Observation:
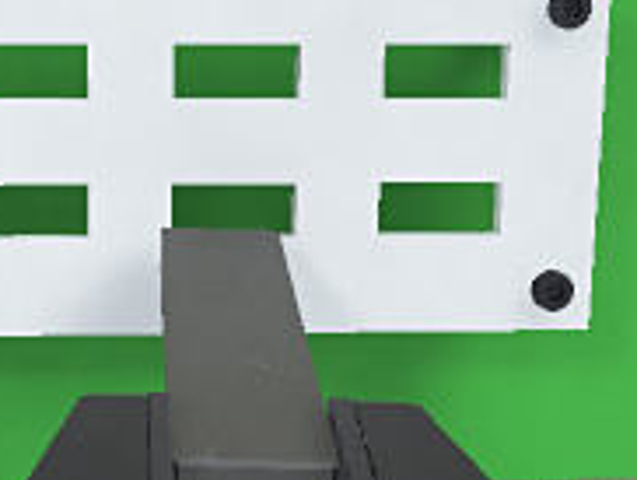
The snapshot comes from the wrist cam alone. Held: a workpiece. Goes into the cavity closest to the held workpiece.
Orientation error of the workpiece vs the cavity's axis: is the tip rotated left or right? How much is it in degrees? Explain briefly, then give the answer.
Tip at (218, 247)
50 mm back along its center line: (246, 435)
If it were straight, that would be at (284, 336)
The difference has a component of 34.6 px left
At about 10.39 px/mm, that's 34.6 / 10.39 = 3.3 mm
Its back end leans asin(3.3 / 50) = 4° that way, so its tip points right
Answer: 4° right
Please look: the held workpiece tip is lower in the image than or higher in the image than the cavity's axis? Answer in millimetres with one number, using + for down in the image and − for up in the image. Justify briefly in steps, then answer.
Tip at (218, 247), cavity at (234, 210)
Gap along the axis ≈ 3.4 mm
Pushed straight in, it lands at (215, 243)
Its miss has a component of 32.8 px down in the image
Scale that way ≈ 7.57 px/mm
Offset = 32.8 / 7.57 = 4.3 mm
Answer: +4.3
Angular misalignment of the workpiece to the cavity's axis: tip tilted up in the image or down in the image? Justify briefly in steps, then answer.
Tip at (218, 247)
50 mm back along its center line: (246, 435)
If it were straight, that would be at (284, 336)
The difference has a component of 101.0 px down in the image
At about 10.13 px/mm, that's 101.0 / 10.13 = 10.0 mm
Its back end leans asin(10.0 / 50) = 12° that way, so its tip points up in the image
Answer: up
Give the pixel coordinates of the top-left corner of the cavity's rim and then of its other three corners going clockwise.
(171, 183), (297, 183), (296, 237), (171, 238)
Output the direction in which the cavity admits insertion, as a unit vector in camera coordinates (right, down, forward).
[-0.05, -0.19, 0.98]
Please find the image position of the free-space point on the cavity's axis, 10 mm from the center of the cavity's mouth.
(245, 222)
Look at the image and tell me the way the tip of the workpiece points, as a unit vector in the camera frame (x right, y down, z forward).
[0.01, -0.39, 0.92]
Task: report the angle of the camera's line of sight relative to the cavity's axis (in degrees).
11
